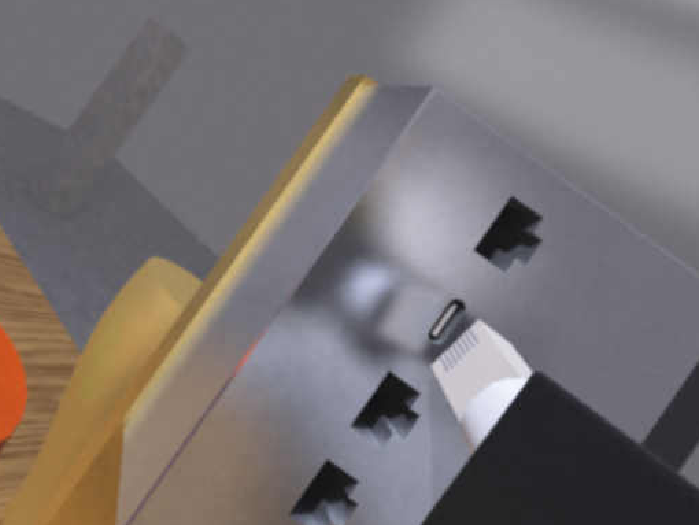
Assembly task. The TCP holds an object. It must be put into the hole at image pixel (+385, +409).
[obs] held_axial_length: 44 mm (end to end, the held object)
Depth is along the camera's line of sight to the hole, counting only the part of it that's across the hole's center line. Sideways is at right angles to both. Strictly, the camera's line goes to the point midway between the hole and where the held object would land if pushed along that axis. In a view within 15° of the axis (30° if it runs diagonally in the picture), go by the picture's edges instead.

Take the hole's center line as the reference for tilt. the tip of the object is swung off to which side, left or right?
right
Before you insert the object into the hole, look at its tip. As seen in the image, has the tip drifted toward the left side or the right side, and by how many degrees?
The right side, 13 degrees
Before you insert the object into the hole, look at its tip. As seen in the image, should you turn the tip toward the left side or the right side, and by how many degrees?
The left side, 13 degrees
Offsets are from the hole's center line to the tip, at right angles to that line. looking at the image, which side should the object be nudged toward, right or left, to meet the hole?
left
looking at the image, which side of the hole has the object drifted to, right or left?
right
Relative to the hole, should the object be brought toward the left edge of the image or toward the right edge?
It should be brought toward the left edge.
